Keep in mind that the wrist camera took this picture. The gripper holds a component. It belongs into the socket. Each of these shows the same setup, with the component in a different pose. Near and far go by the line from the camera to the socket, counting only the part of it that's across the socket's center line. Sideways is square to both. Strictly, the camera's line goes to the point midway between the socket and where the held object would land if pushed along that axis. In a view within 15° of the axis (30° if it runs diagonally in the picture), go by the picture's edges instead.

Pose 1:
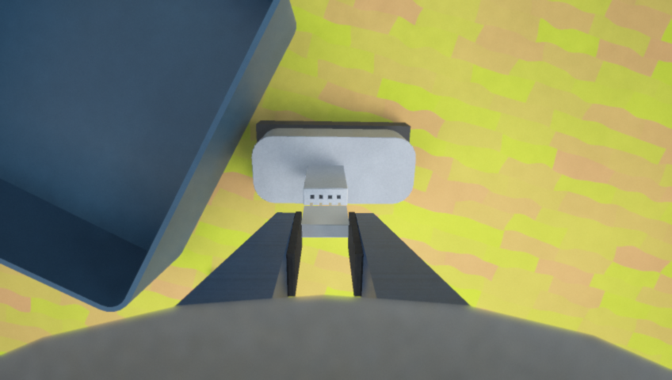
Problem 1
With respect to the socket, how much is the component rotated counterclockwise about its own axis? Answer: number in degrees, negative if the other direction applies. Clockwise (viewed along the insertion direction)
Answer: 0
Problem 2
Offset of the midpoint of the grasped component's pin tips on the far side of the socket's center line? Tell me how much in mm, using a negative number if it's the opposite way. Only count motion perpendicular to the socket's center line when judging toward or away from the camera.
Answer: 0.0
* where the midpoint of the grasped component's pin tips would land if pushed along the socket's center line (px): (325, 197)

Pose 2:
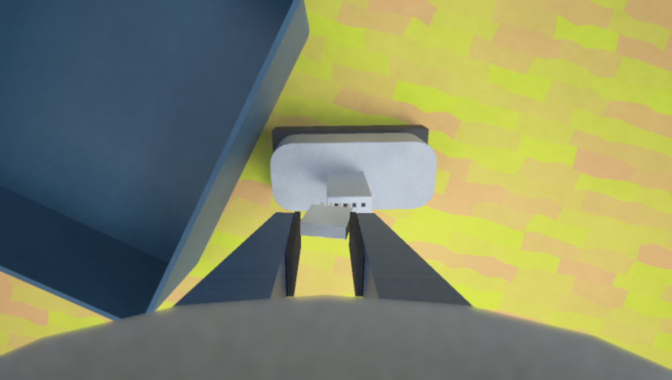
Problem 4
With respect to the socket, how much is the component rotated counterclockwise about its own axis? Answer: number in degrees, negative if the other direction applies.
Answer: -2
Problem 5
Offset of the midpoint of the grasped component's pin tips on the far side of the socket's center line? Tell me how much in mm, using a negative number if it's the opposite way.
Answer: -2.7
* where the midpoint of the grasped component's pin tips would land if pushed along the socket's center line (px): (335, 200)

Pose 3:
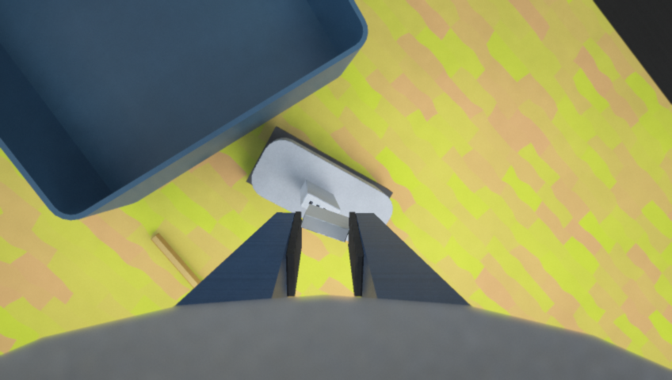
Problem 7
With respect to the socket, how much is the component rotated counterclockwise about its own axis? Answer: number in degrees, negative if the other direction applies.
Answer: 11
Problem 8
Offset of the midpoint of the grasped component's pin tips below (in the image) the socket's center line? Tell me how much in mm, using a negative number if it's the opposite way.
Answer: -5.2
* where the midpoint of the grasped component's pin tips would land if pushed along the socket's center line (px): (323, 197)

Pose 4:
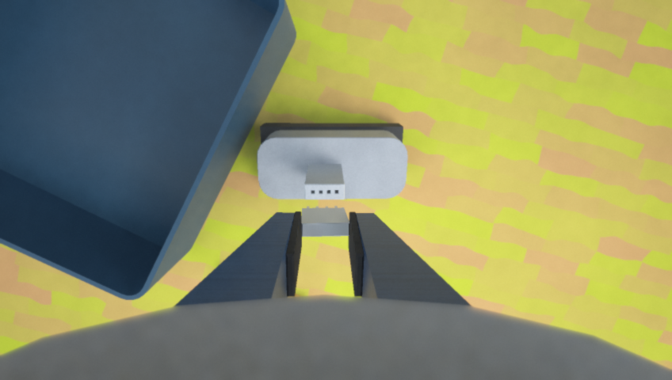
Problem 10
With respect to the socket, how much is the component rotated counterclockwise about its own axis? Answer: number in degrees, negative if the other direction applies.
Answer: -1
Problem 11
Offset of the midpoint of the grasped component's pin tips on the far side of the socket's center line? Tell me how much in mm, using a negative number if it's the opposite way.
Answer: -1.7
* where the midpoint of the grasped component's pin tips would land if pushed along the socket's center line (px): (322, 188)

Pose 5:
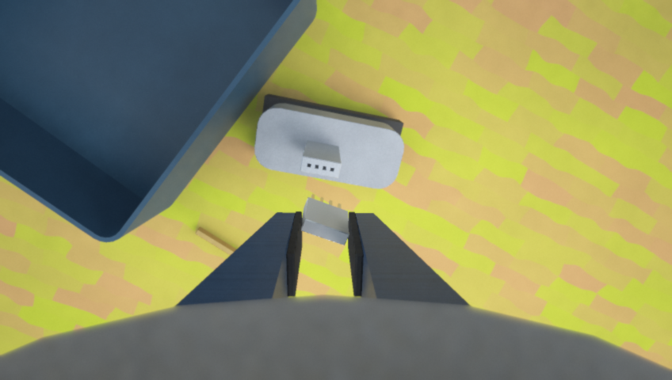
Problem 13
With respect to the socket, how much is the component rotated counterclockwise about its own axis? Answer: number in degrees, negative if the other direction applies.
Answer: -11
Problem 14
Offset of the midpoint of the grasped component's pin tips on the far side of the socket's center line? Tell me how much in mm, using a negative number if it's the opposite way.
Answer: 4.4
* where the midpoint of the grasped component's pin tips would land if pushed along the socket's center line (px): (326, 177)

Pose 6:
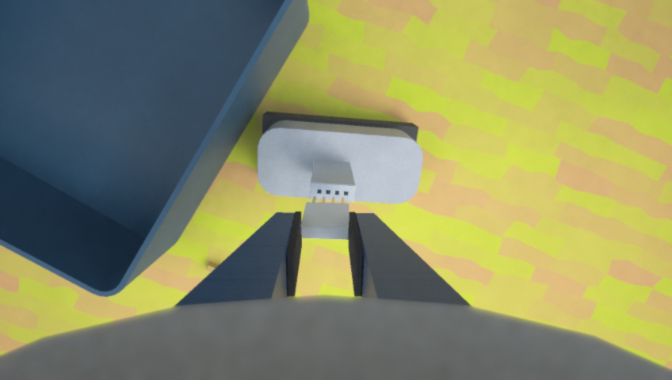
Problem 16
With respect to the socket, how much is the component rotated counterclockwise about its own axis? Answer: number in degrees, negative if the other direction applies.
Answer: 4
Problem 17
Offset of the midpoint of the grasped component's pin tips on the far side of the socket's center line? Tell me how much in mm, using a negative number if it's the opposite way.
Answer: -0.2
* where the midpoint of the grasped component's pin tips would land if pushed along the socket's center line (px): (328, 192)

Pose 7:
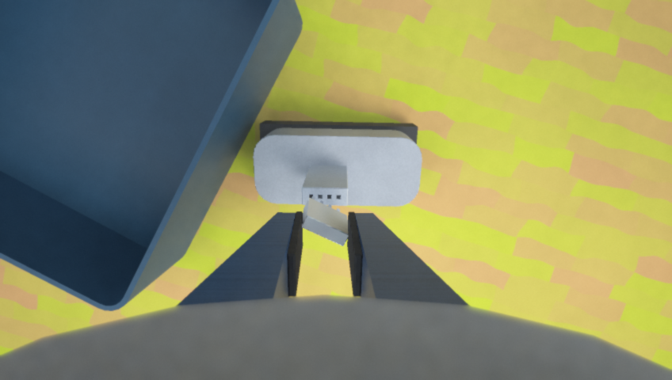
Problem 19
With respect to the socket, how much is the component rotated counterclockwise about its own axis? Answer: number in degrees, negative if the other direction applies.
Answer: -26
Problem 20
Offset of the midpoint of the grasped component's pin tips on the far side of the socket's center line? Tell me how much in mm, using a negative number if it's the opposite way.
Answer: 1.7
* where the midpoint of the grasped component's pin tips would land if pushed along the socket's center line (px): (325, 201)

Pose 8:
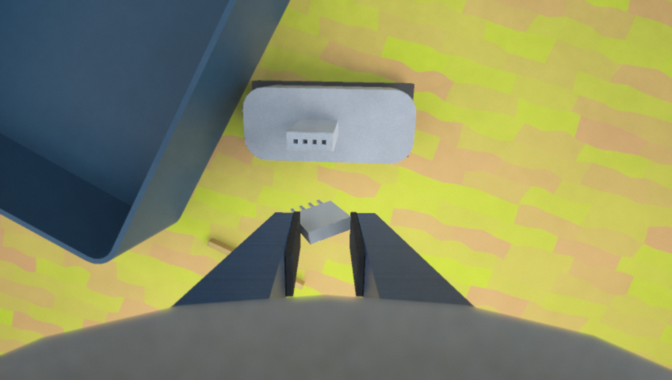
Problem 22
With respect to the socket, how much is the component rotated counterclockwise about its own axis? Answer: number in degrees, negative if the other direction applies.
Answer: 11
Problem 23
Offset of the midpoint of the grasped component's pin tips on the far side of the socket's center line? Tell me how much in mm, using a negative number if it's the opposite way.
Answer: 21.0
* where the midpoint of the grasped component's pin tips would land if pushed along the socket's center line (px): (307, 199)
